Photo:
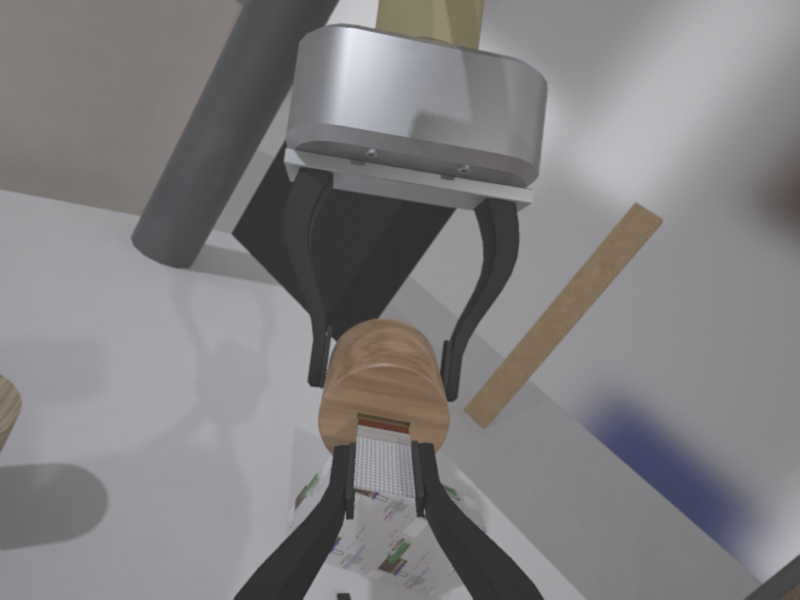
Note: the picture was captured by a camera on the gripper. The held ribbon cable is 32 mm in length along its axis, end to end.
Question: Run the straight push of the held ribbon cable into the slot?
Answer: Yes. It's lined up and straight, so push it straight in.

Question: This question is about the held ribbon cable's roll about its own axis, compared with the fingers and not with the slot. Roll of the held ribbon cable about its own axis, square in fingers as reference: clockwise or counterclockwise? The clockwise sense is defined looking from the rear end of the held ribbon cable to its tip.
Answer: clockwise

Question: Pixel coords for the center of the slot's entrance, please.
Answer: x=383, y=421

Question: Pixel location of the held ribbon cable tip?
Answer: x=383, y=424

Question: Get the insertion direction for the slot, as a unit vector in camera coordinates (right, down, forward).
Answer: [-0.04, -0.34, 0.94]

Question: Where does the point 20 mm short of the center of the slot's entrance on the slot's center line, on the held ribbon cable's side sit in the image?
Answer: x=384, y=459

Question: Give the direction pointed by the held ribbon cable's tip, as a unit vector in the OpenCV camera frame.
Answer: [-0.04, -0.34, 0.94]

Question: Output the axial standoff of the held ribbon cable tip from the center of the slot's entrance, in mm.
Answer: 2.0

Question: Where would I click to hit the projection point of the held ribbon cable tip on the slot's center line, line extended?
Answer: x=383, y=424

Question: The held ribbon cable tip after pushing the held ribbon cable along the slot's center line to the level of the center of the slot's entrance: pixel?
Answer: x=383, y=420
